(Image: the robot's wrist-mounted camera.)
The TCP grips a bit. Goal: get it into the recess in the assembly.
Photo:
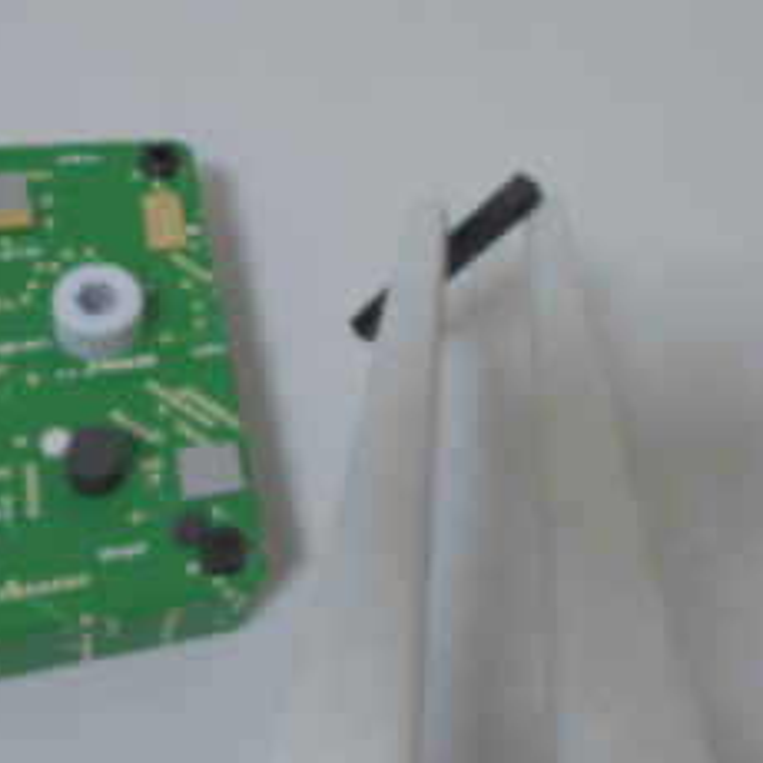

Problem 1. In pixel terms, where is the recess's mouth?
(98, 297)

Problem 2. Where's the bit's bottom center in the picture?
(363, 328)

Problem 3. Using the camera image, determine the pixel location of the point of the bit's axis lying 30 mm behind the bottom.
(490, 221)

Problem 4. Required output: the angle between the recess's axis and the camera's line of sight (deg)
33°

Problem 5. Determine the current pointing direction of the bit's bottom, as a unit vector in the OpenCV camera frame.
[-0.61, 0.48, 0.63]

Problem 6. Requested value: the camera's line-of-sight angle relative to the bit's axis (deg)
43°

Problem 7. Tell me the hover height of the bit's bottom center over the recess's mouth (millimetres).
2 mm

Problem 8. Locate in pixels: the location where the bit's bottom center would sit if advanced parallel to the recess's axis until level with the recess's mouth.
(361, 335)

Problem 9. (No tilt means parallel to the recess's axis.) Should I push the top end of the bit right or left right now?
Left

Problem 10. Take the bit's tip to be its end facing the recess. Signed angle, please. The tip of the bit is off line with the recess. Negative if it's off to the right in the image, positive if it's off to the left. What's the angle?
22°

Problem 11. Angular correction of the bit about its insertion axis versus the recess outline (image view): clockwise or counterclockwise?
counterclockwise

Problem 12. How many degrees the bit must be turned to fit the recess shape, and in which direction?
16° counterclockwise

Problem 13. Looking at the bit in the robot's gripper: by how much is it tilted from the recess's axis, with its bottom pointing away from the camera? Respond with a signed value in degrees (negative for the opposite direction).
-1
